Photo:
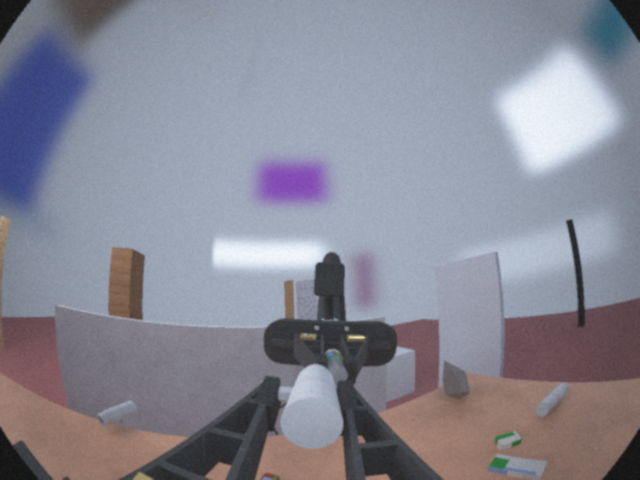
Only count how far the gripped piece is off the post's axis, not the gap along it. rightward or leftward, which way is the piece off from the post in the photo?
leftward
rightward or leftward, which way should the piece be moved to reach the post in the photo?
rightward
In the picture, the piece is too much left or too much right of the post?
Too much left
